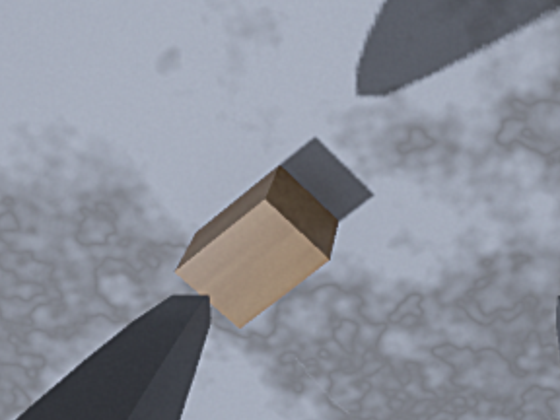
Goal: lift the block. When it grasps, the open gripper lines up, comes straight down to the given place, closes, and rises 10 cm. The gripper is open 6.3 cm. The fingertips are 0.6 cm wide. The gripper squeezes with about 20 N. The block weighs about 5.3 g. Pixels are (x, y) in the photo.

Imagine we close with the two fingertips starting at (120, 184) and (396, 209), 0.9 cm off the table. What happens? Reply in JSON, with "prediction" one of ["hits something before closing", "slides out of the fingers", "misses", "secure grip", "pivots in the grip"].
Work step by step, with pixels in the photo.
Way in: clear.
The fingers overlap it by 0.6 cm from their tips.
They meet a corner or a slope.
That's too steep for friction to hold.
Answer: {"prediction": "slides out of the fingers"}
